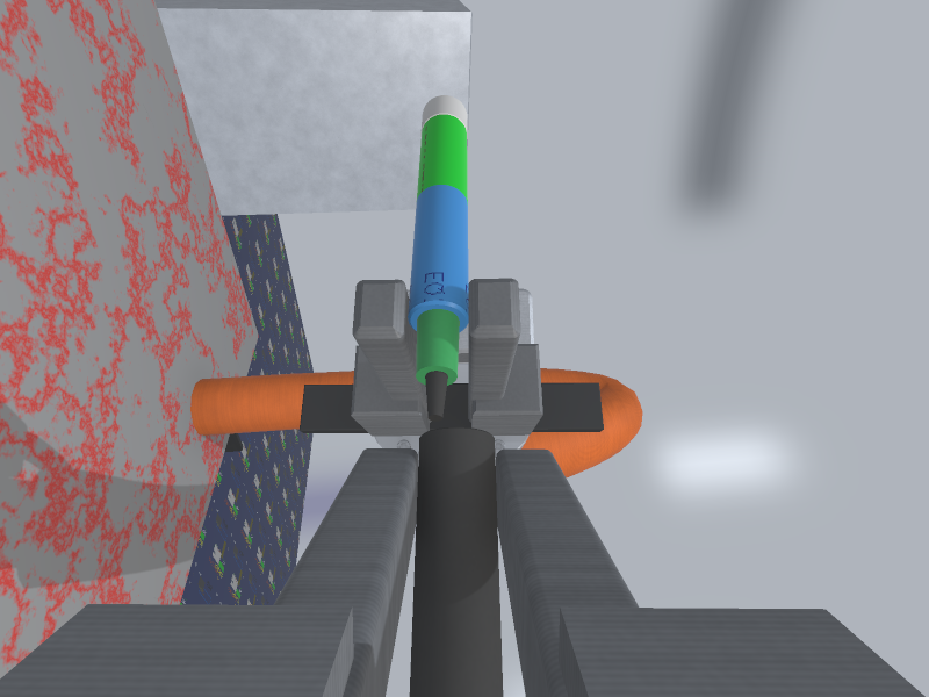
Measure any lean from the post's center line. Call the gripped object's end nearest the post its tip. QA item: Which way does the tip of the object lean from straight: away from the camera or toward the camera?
The tip leans 7° toward the camera.
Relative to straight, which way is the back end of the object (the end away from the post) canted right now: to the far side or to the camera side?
Far side
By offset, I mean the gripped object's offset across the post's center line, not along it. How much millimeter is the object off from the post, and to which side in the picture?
4 mm to the right
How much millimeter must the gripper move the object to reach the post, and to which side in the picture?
4 mm to the left
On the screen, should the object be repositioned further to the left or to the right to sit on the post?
It should be repositioned further to the left.
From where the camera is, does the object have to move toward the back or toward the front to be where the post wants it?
front
